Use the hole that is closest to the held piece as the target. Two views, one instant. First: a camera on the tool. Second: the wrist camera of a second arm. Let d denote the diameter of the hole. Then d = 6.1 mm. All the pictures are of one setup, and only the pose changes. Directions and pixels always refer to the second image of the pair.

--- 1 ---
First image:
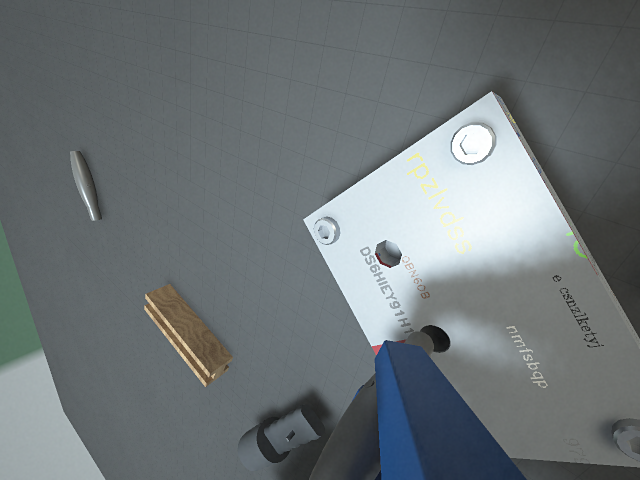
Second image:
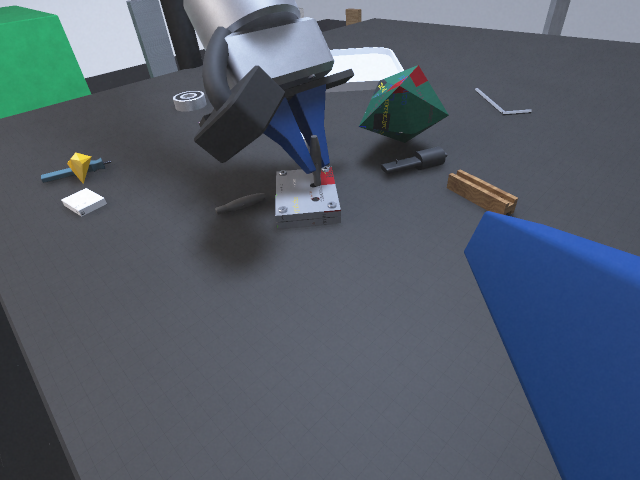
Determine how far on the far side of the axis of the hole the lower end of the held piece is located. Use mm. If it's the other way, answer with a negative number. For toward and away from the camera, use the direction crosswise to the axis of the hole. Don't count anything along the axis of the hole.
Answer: 0
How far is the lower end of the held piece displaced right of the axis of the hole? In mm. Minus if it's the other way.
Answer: 3
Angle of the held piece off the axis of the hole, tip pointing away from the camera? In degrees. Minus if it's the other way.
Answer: 0
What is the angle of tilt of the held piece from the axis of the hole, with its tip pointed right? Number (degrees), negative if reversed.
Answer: 0
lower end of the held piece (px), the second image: (317, 184)
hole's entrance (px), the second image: (313, 185)
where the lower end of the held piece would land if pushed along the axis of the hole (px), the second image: (317, 184)

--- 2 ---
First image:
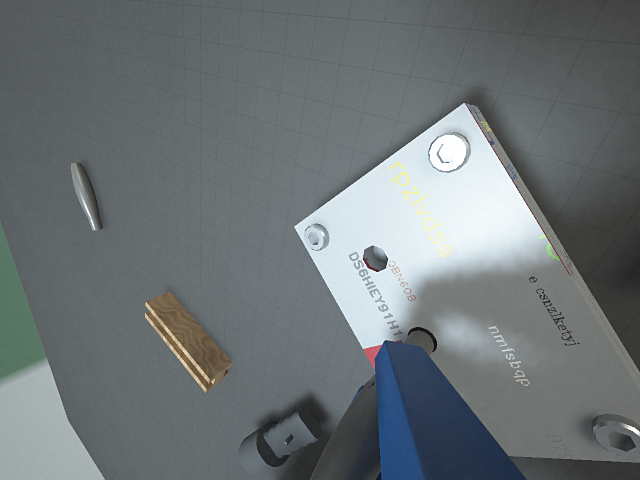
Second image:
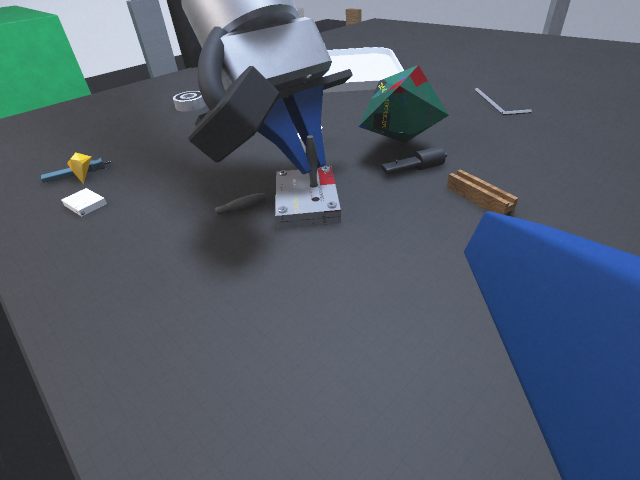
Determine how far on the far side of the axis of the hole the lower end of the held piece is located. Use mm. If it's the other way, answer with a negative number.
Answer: 0
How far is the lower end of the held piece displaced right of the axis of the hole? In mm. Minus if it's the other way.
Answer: 0
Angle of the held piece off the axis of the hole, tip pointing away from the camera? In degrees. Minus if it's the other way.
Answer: 0
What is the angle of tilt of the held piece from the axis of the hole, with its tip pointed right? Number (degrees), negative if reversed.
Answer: 0
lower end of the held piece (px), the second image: (313, 185)
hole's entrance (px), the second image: (313, 185)
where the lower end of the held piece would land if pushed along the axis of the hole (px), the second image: (313, 185)
